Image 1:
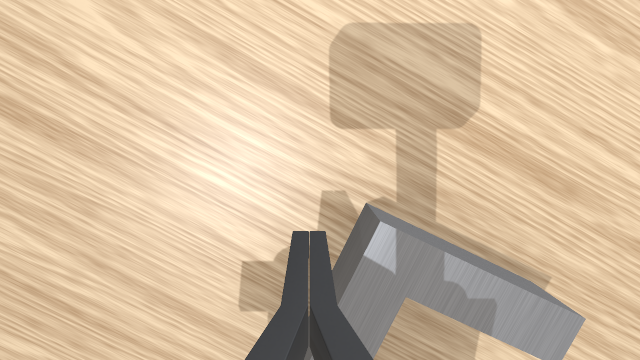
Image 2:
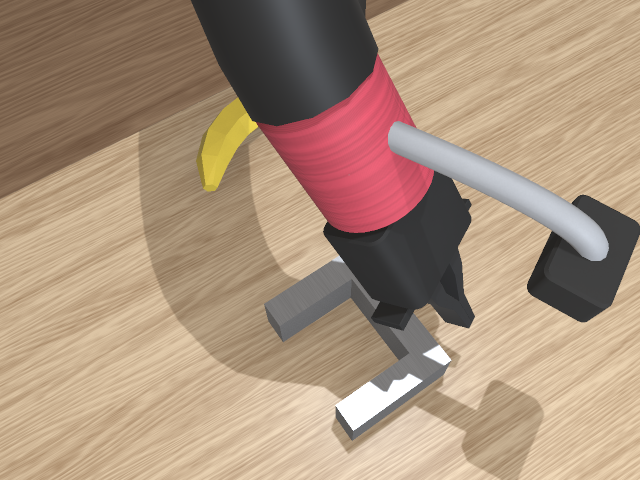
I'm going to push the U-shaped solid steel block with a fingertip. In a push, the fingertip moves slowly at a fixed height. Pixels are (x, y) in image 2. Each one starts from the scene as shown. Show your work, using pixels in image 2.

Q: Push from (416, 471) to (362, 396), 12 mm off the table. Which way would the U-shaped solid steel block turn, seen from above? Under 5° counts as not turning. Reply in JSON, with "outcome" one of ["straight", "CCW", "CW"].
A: Center of mass: (365, 332)
Looking along the push, its line passes 26 mm left of the center of mass.
Pushing on the left turns it clockwise.
Answer: {"outcome": "CW"}

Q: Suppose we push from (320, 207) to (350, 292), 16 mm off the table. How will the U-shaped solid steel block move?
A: Center of mass: (365, 332)
The line of the push goes through the center of mass.
That leaves almost no lever to turn it.
Answer: It slides along with almost no turn.
